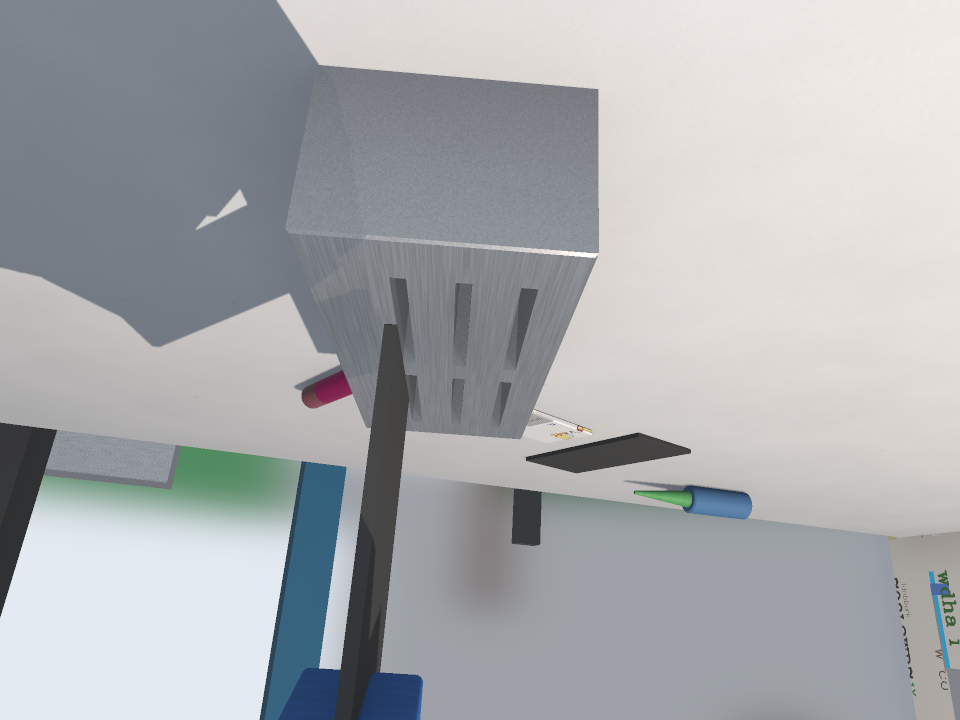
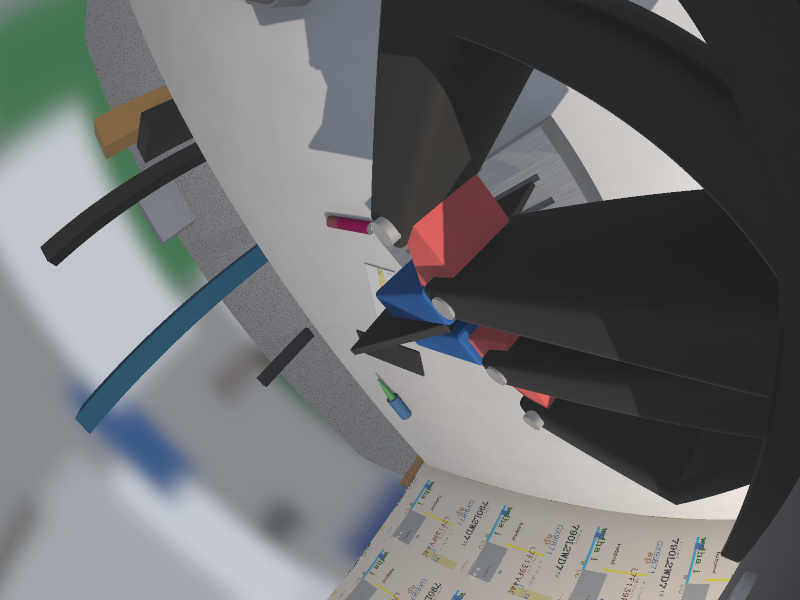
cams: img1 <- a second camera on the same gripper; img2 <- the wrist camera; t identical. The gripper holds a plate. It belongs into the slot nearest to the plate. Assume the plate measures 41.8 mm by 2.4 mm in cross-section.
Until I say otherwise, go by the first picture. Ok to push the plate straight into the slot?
Yes. It's lined up and straight, so push it straight in.
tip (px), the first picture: (398, 365)
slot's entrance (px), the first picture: (404, 326)
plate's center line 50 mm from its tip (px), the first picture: (368, 627)
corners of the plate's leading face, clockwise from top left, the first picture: (384, 323), (397, 324), (409, 398), (399, 397)
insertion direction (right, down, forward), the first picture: [0.06, -0.93, 0.36]
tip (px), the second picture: (495, 204)
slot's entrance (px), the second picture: (501, 197)
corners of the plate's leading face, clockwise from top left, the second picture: (460, 221), (532, 180), (535, 185), (463, 225)
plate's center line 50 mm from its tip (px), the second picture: (447, 267)
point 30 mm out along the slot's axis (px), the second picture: (479, 226)
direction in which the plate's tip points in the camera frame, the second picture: [0.52, -0.62, 0.59]
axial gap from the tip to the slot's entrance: 9.0 mm
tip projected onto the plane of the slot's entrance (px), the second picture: (500, 196)
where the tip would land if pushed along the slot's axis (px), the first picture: (403, 325)
